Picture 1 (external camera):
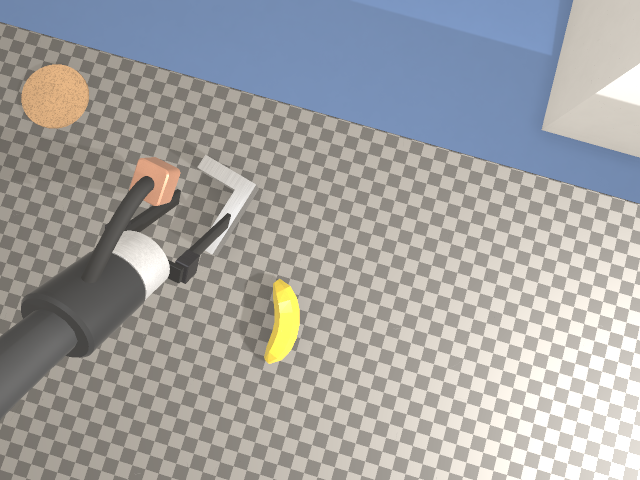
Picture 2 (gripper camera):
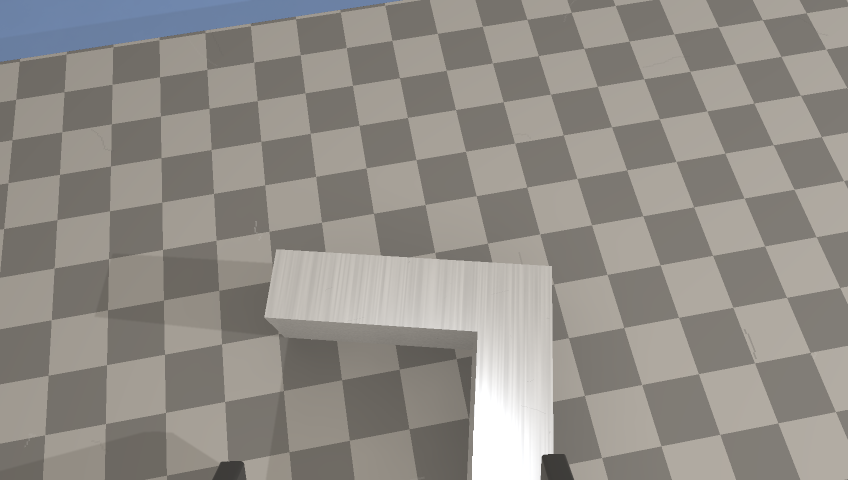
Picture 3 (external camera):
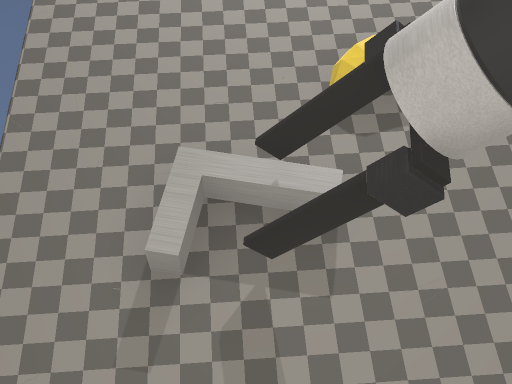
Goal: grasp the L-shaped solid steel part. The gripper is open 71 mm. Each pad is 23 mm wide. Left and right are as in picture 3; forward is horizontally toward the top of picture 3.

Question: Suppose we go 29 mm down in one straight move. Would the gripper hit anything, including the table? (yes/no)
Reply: yes
